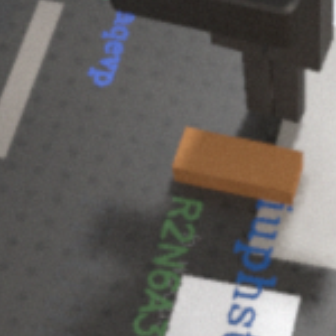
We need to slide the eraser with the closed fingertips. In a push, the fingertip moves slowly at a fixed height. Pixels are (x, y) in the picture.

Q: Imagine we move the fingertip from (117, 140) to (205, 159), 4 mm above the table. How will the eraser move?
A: It slides along with almost no turn.
